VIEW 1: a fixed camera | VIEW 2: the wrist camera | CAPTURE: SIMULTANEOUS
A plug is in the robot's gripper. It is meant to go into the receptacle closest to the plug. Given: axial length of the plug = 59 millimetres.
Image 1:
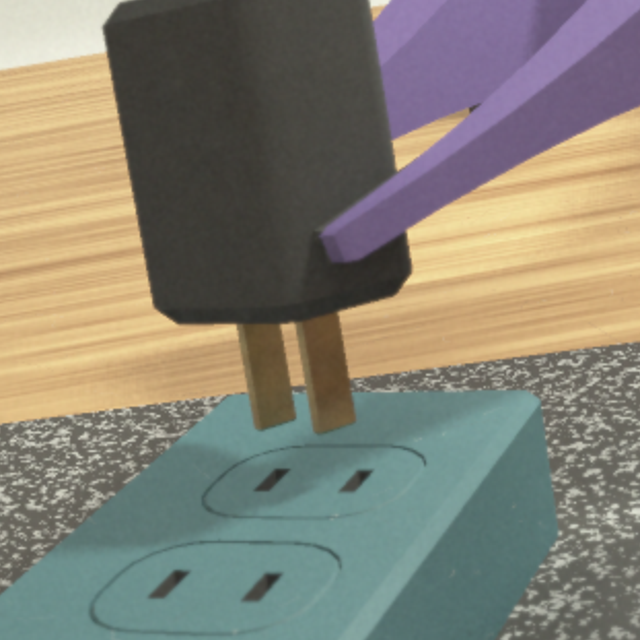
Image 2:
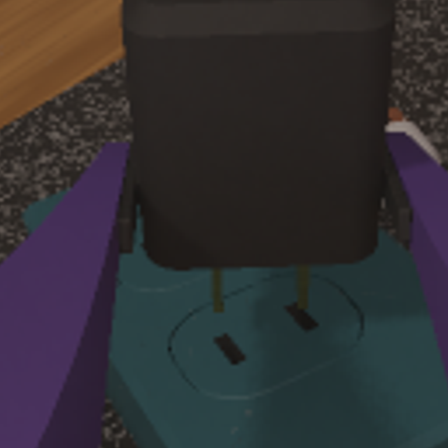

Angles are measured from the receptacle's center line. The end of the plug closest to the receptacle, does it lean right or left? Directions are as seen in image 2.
It leans left.
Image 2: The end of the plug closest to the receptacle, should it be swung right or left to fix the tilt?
It should be swung right.
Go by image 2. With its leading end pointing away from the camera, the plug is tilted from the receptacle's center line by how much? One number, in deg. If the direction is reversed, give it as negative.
7
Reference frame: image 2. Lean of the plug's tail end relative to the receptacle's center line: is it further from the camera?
No
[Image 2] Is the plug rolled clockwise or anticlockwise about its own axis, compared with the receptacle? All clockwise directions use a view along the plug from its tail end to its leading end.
Clockwise
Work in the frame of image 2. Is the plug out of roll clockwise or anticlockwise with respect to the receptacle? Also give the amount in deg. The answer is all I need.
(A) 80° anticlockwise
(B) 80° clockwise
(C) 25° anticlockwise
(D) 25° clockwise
D
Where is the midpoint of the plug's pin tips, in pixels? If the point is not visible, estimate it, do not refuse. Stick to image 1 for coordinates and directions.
(305, 427)
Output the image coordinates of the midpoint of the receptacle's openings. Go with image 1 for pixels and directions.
(313, 480)
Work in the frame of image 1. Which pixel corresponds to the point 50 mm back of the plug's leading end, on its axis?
(241, 53)
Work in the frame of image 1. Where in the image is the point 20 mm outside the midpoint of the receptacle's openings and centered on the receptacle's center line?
(288, 341)
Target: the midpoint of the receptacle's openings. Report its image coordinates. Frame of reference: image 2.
(266, 332)
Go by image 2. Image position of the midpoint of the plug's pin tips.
(259, 297)
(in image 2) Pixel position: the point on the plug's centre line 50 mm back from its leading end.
(256, 22)
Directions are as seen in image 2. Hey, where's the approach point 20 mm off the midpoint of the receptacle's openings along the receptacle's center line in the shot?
(247, 233)
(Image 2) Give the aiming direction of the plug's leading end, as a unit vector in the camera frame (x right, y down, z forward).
[0.03, 0.74, 0.68]
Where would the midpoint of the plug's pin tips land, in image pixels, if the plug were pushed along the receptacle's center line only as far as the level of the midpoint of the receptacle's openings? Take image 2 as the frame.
(266, 333)
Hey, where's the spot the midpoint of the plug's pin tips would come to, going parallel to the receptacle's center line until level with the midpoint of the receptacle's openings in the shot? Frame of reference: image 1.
(314, 479)
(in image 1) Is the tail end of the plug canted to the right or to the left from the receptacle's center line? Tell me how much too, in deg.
Right, 1°
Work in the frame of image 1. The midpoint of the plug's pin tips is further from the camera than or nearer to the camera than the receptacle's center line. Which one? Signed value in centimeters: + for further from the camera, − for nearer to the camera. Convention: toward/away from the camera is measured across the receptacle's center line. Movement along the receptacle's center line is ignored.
0.03
